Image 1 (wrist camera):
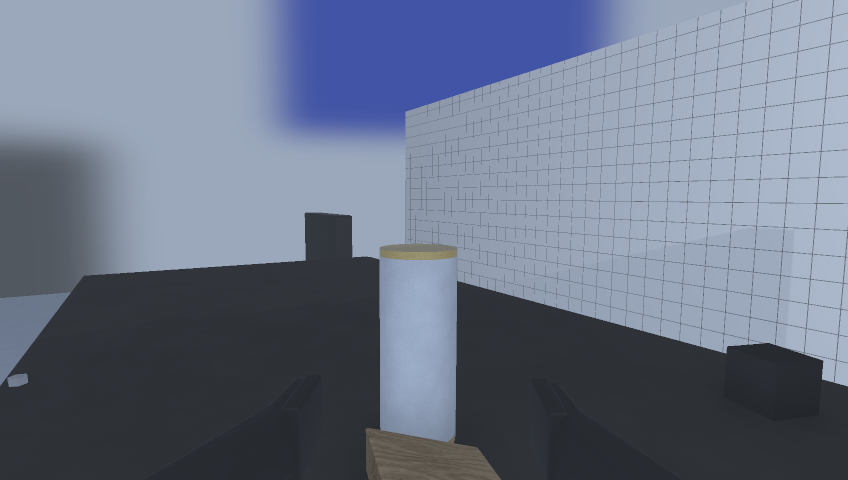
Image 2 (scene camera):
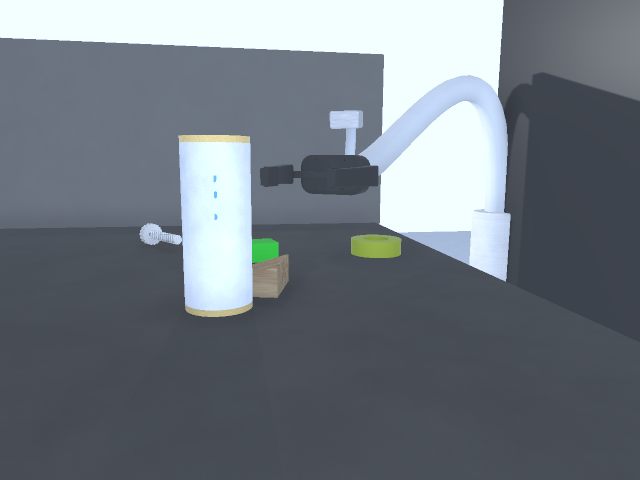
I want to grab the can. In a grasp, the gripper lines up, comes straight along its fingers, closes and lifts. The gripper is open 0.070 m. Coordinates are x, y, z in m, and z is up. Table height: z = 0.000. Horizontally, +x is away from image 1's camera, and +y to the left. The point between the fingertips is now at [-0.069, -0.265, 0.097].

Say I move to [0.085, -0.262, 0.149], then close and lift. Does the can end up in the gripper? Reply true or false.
false
